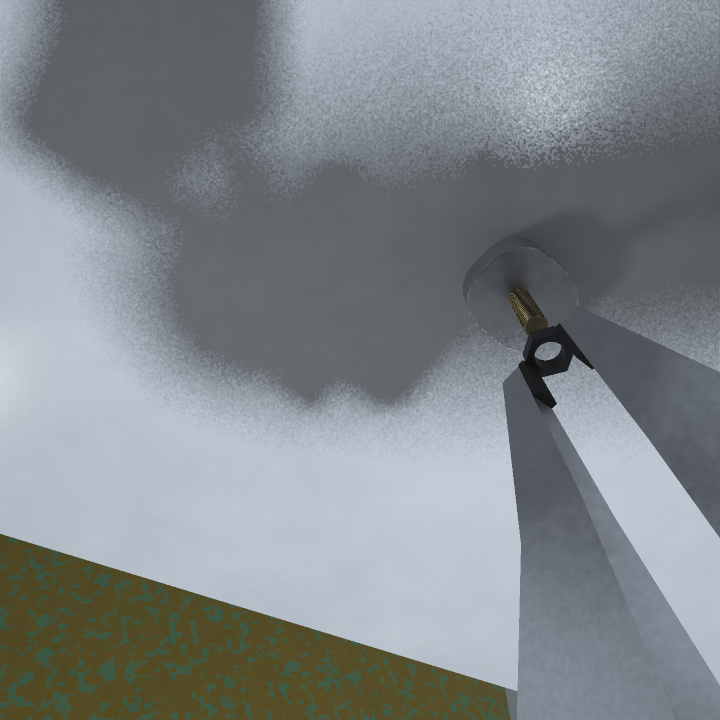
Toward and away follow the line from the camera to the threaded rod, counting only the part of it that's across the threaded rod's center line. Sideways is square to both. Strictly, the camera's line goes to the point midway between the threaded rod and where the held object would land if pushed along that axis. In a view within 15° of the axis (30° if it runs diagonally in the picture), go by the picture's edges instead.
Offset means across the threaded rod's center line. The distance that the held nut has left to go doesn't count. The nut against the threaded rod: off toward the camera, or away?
away

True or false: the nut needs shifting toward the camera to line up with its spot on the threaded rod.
True

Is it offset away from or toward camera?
Away
